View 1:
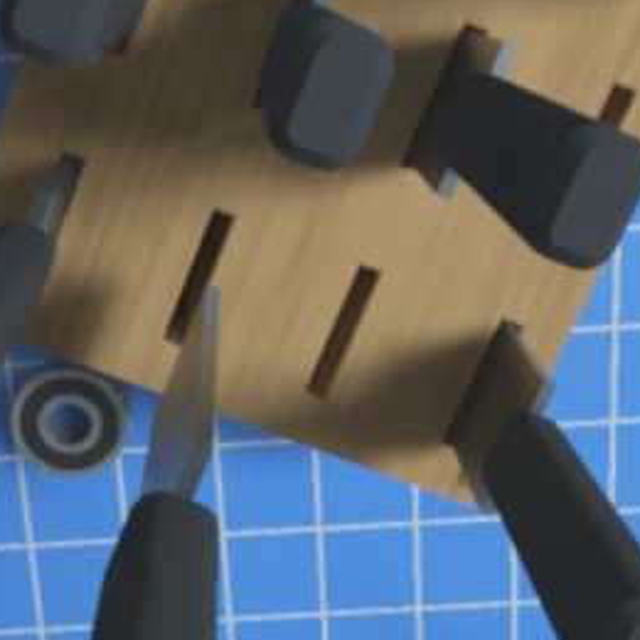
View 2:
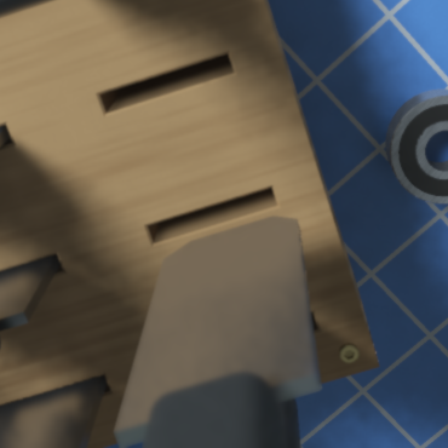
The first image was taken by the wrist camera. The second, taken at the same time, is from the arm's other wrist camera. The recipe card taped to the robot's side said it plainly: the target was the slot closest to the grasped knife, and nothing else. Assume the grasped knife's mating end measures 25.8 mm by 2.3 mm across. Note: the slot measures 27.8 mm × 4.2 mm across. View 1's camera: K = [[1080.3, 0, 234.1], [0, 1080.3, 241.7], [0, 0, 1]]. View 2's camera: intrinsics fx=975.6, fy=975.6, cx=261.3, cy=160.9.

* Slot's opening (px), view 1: [196, 279]
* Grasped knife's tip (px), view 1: [188, 338]
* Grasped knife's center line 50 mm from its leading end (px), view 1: [171, 466]
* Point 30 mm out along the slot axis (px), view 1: [189, 332]
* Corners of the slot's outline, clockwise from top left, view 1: [212, 209], [233, 217], [181, 348], [161, 340]
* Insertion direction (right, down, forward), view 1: [0.00, -0.25, 0.97]
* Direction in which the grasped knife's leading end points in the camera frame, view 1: [0.00, -0.25, 0.97]
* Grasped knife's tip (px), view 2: [232, 231]
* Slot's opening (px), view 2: [212, 216]
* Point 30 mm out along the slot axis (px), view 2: [205, 266]
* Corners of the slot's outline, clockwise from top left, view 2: [146, 226], [272, 187], [278, 206], [153, 244]
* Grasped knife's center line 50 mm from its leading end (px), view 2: [222, 341]
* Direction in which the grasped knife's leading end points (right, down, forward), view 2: [0.00, -0.25, 0.97]
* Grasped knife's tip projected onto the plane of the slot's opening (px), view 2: [234, 204]
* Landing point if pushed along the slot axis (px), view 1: [192, 306]
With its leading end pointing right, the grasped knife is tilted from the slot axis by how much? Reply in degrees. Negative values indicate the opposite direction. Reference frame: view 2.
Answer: 0
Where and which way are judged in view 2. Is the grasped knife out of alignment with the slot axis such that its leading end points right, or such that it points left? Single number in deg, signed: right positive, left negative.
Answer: 0
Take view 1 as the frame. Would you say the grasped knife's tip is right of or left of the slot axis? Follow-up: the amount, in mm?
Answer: Left, 0.1 mm
